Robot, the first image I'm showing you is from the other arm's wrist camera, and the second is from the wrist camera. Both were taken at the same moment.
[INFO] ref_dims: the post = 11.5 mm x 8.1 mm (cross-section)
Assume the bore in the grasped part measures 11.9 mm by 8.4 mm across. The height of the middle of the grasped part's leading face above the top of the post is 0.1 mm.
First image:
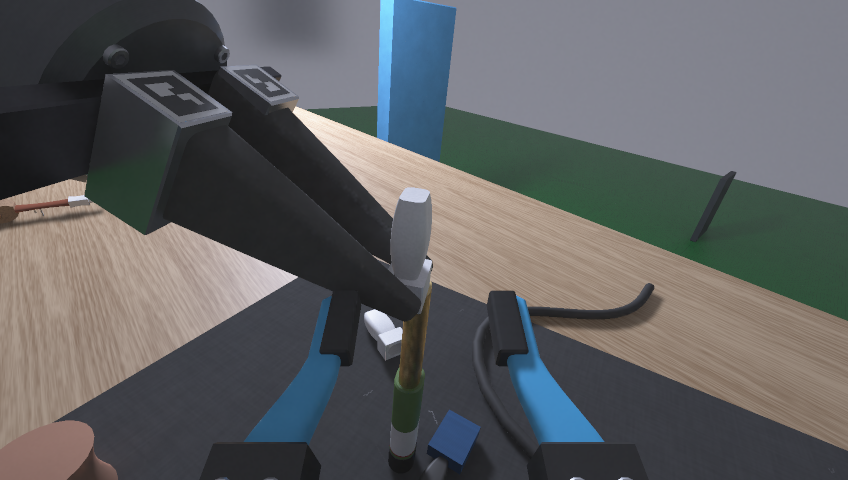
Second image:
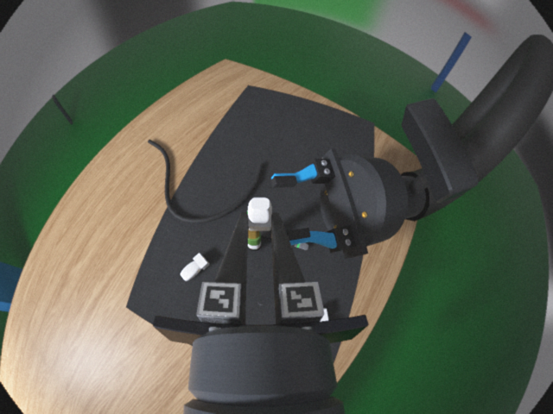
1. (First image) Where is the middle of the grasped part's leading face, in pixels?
[406, 296]

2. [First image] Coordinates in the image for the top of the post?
[419, 286]

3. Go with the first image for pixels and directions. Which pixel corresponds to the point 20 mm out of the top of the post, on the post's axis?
[424, 233]

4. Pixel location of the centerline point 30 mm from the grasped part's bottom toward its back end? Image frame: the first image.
[413, 208]

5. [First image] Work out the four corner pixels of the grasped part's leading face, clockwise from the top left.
[394, 279], [429, 285], [420, 315], [380, 307]

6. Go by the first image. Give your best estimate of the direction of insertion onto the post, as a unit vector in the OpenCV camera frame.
[-0.09, 0.87, 0.48]

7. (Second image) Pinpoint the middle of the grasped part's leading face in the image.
[259, 222]

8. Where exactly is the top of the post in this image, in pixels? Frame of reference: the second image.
[251, 219]

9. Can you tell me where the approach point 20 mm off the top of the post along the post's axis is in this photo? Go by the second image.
[250, 208]

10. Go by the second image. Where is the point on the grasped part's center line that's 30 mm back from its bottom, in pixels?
[260, 206]

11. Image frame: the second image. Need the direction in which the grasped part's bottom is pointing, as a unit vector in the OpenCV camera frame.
[-0.08, 0.39, 0.92]

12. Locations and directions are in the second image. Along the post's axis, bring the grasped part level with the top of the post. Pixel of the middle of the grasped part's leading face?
[259, 222]

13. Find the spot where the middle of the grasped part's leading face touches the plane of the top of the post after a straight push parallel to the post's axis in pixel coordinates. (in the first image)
[406, 296]

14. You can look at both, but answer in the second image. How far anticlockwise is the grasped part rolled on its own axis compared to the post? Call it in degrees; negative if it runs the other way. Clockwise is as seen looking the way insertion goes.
0

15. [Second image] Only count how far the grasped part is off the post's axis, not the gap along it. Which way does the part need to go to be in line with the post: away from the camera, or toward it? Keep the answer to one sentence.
It needs to go away from the camera.

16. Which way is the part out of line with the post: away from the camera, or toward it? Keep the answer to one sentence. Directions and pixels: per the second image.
It is out of line toward the camera.

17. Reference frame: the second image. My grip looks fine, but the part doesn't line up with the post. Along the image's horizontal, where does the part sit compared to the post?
To the right of it.

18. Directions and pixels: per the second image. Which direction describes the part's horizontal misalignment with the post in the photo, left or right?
Right

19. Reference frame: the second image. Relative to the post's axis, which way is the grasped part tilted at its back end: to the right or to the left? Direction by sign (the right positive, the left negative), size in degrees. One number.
0
